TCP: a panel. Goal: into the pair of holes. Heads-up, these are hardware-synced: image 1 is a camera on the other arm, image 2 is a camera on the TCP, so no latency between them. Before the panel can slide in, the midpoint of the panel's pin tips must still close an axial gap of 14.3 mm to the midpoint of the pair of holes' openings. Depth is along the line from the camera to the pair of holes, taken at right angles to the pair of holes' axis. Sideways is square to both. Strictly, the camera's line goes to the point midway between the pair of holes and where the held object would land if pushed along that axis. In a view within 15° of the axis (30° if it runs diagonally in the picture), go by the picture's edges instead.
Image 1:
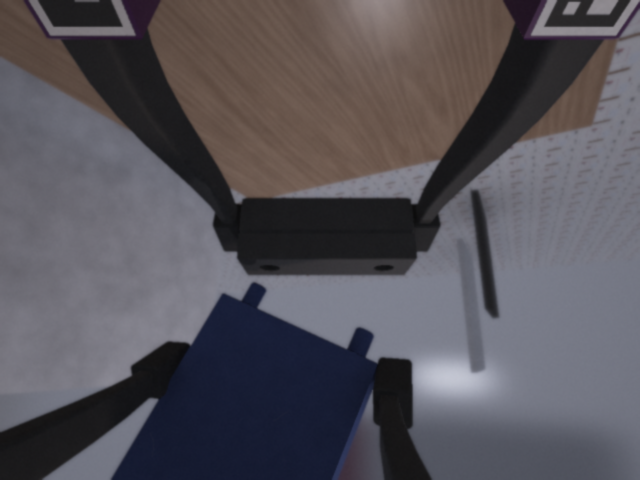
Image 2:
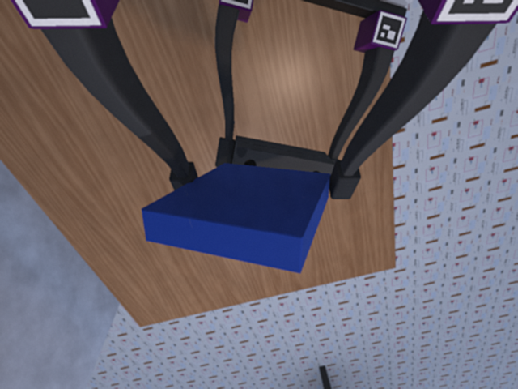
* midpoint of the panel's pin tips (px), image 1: (309, 306)
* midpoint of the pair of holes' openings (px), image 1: (326, 268)
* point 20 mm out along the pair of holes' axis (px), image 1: (326, 325)
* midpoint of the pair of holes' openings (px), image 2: (283, 170)
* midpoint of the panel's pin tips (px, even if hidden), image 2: (278, 175)
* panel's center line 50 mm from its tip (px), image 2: (243, 210)
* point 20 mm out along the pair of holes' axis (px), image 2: (289, 185)
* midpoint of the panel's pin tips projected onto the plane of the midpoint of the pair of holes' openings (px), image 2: (275, 165)
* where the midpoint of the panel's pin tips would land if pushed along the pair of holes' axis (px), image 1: (310, 265)
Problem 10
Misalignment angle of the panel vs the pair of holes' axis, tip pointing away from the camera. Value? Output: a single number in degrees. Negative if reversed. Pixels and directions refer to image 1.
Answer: 1
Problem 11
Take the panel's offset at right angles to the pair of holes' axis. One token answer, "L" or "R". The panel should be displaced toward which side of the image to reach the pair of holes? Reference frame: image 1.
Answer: R
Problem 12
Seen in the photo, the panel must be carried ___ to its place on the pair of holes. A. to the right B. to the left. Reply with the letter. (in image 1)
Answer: A
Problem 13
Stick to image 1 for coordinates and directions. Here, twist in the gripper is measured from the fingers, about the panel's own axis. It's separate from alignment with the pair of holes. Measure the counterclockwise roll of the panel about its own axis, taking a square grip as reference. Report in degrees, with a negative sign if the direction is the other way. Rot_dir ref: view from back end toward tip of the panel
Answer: -1
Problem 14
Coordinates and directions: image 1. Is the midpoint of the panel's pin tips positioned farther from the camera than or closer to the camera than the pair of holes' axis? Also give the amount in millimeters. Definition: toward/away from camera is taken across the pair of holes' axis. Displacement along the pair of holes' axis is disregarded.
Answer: closer, 2 mm
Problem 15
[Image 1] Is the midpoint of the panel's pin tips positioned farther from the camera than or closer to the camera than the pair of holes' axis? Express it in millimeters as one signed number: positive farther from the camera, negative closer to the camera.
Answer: -2
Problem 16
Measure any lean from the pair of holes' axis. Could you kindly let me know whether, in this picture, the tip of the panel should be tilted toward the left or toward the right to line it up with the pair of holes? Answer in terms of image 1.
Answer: The tip should be tilted toward the left.
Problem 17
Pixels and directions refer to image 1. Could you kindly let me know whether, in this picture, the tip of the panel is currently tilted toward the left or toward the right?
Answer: The tip is tilted toward the right.
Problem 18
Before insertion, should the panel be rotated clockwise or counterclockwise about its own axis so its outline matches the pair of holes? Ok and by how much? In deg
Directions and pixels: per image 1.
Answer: clockwise, 13°
